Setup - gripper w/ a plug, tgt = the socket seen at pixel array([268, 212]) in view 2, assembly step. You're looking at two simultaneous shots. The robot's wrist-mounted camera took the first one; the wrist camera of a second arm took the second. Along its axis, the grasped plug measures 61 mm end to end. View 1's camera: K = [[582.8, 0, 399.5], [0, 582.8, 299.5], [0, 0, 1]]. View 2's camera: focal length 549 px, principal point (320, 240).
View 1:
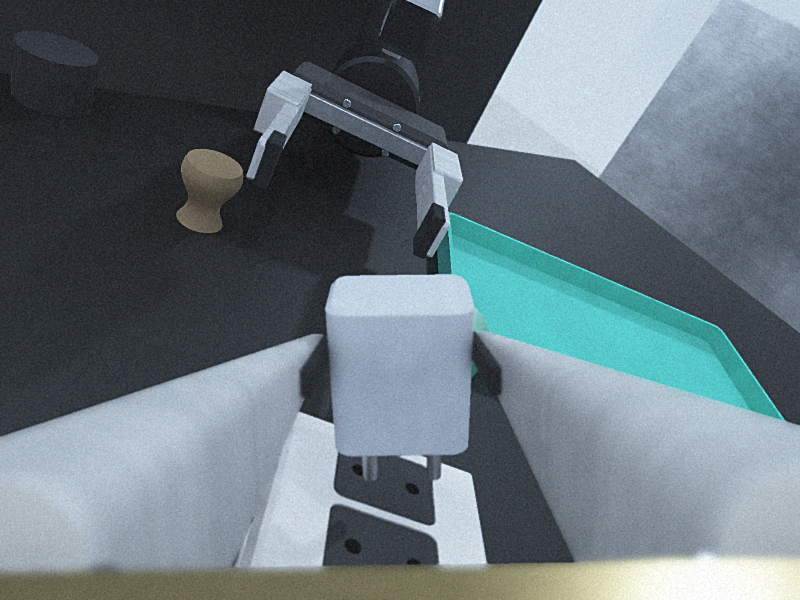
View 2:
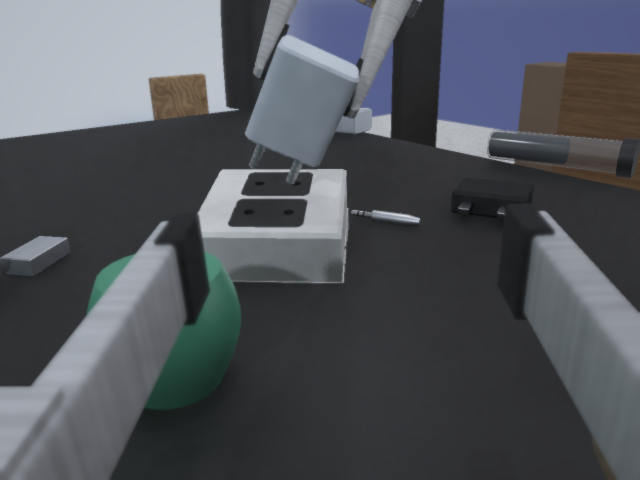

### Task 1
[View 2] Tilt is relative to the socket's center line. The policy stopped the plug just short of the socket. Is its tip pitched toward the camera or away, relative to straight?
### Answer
Its tip is pitched away from the camera.

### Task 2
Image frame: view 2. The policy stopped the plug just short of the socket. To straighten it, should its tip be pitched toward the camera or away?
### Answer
Its tip should be pitched toward the camera.

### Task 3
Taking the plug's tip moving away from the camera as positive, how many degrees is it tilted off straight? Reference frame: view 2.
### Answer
5°

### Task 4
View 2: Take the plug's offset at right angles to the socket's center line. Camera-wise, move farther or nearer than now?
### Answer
Nearer

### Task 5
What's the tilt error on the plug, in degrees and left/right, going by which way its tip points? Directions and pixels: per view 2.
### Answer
25° left

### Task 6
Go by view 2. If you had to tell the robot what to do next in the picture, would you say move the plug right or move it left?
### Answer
I'd say move it left.
